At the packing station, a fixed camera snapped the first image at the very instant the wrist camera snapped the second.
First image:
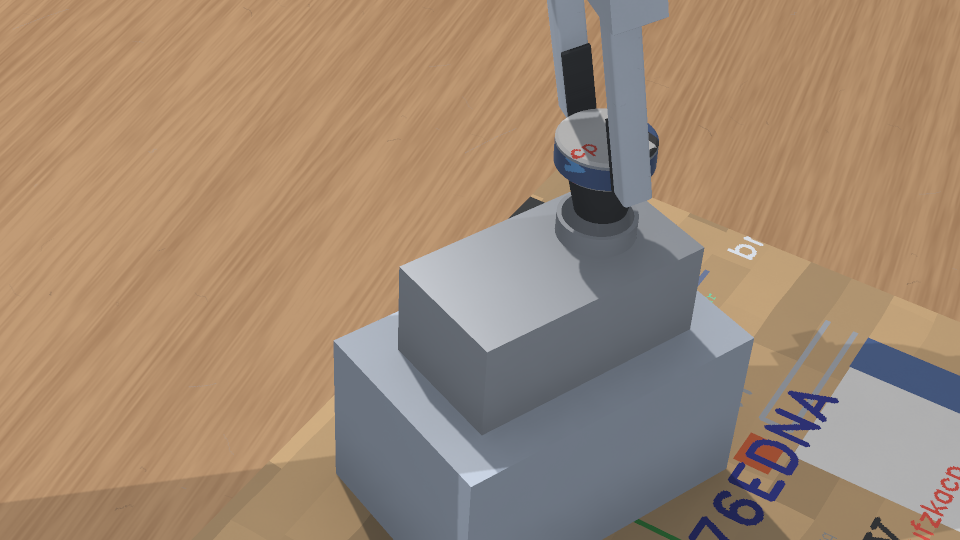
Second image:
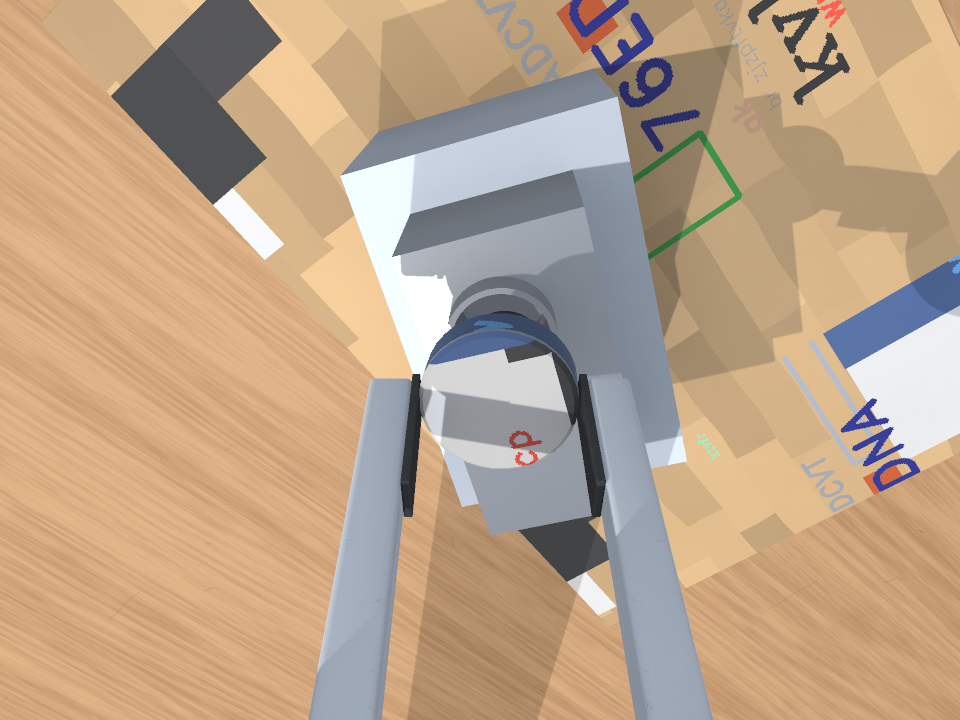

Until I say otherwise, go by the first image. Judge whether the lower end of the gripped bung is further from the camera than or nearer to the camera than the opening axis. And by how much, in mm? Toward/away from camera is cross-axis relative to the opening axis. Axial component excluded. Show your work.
The first image: leading end at (600, 207), opening at (597, 213)
The second image: leading end at (505, 344), opening at (501, 340)
Let g be the gap along the axis, d the offset away from the first image's camera, and s the offset to the right in the first image
s ≈ 0.7 mm
In the first image it looks 2.1 mm out along the axis: 0.78 g + 0.63 d = 2.1
In the second image it looks 1.0 mm across the axis (right is positive): -0.89 d + 0.46 s = 1.0
Solving: g = 3.3 mm, d = -0.8 mm
Final answer: 0.8 mm nearer
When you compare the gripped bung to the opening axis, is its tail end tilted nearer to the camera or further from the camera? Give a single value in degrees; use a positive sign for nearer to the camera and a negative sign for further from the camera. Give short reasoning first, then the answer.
If it were straight, the gripped bung would be seen about 51° from end-on
It's seen about 54° from end-on
Its tail end leans 54 - 51 = 3° further from the camera, so its leading end points nearer to the camera
Final answer: -3
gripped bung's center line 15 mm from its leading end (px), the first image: (603, 172)
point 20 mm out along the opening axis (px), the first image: (603, 167)
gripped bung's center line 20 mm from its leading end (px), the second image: (500, 383)
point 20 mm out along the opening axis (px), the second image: (500, 377)
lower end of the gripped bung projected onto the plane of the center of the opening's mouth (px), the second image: (505, 339)
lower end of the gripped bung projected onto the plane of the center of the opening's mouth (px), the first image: (599, 214)
